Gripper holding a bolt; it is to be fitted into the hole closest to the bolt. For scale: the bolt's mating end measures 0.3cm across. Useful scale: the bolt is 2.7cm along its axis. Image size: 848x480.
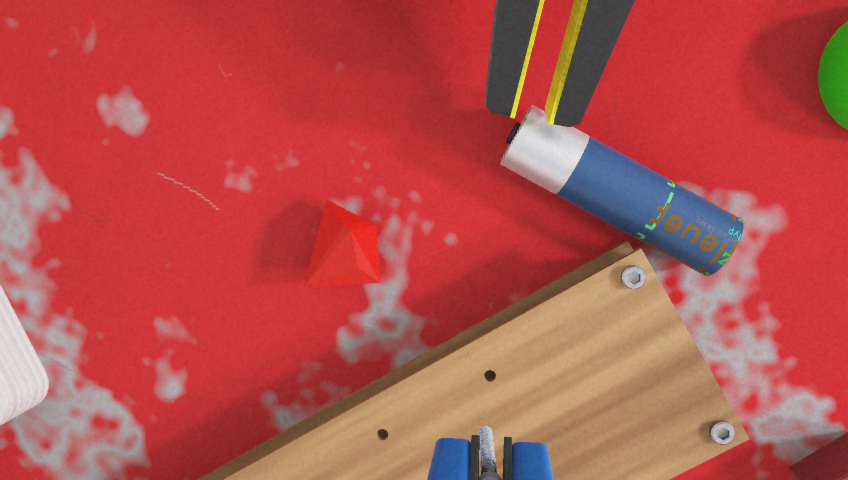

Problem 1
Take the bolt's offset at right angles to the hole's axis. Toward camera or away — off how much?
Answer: 1 mm toward the camera.
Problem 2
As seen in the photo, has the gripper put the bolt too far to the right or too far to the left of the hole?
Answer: It has put it too far to the left.
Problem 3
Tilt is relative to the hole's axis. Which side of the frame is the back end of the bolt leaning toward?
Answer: Right
